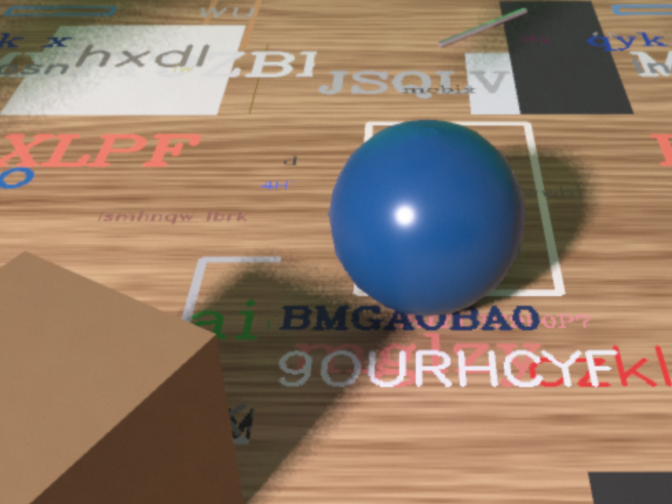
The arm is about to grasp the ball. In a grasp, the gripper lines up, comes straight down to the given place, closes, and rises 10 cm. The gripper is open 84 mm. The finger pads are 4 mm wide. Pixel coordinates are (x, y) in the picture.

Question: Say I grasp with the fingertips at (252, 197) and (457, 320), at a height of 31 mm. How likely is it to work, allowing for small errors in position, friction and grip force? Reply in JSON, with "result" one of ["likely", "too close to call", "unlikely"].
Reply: {"result": "unlikely"}
